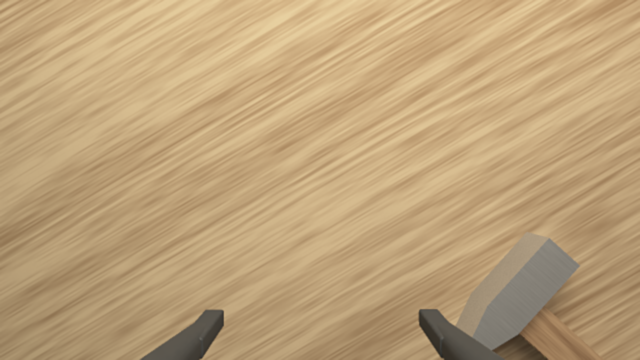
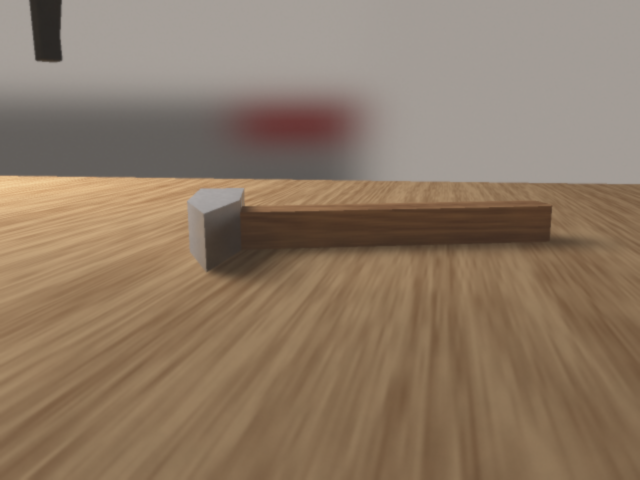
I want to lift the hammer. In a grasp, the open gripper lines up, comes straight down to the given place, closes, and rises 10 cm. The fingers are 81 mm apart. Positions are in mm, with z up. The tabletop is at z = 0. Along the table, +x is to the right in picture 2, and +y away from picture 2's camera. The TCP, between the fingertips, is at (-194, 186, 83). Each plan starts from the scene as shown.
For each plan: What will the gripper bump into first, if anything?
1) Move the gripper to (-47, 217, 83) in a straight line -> Nothing
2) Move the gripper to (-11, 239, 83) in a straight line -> Nothing
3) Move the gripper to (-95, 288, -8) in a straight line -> The hammer
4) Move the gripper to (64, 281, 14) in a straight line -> Nothing
